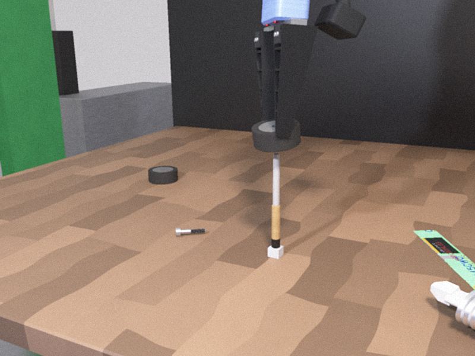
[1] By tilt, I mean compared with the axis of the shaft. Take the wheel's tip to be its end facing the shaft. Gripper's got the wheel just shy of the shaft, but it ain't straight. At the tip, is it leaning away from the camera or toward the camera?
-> Away

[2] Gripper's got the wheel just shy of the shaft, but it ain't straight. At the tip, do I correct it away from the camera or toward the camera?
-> Toward

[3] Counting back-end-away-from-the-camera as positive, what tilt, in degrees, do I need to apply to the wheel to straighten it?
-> 8.8 degrees

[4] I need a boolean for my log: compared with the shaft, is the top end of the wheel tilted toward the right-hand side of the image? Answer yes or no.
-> no
